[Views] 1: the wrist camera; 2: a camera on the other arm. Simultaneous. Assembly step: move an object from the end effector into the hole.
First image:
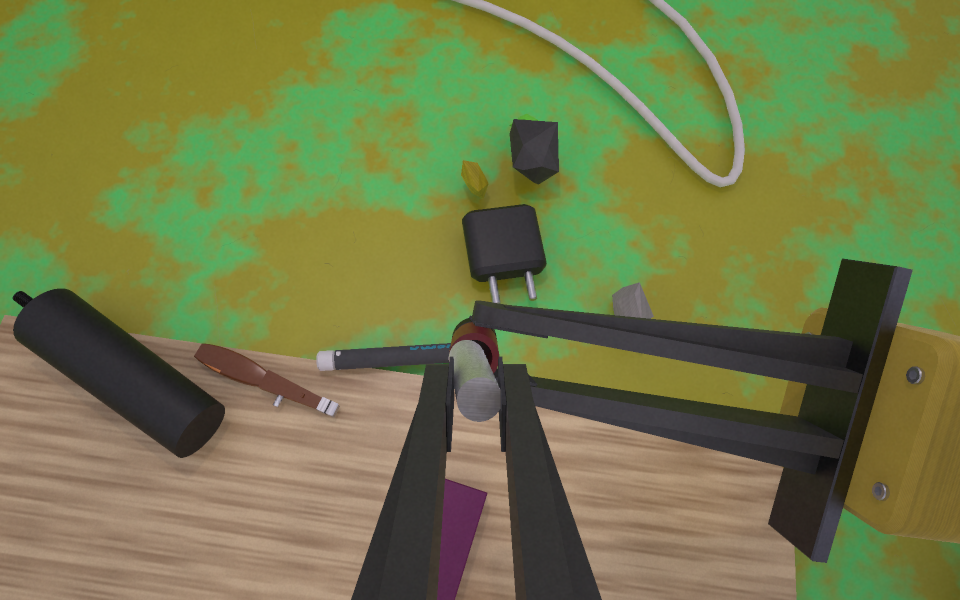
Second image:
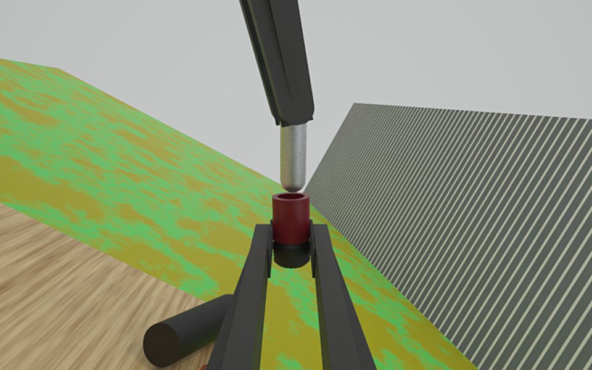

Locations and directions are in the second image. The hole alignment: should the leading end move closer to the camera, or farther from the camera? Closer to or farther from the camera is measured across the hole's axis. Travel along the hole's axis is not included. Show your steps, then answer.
The second image: leading end at (292, 191), hole at (290, 196)
The first image: leading end at (465, 353), hole at (474, 357)
Let g be the gap along the axis, d the offset away from the second image's camera, and s the offset to the right in the second image
s ≈ 0.7 mm
In the second image it looks 1.5 mm out along the axis: 0.97 g + 0.22 d = 1.5
In the first image it looks -2.2 mm across the axis (right is positive): -0.98 d + 0.19 s = -2.2
Solving: g = 1.0 mm, d = 2.4 mm
Answer: Closer

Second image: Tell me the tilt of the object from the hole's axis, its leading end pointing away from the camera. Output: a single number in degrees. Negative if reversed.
5

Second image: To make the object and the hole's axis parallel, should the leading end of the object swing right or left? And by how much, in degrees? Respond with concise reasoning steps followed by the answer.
Leading end at (292, 191)
20 mm back along its center line: (293, 134)
If it were straight, that would be at (291, 133)
The difference has a component of 1.4 px right
At about 3.01 px/mm, that's 1.4 / 3.01 = 0.5 mm
Its tail end leans asin(0.5 / 20) = 1° that way, so its leading end points left
Answer: 1 degree right
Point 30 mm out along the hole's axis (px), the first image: (473, 391)
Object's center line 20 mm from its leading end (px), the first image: (471, 374)
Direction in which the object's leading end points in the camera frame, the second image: [-0.01, 0.96, 0.27]
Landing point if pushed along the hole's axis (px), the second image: (292, 194)
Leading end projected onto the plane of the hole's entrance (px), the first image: (465, 353)

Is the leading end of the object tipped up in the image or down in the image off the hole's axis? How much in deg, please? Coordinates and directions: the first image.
0 degrees
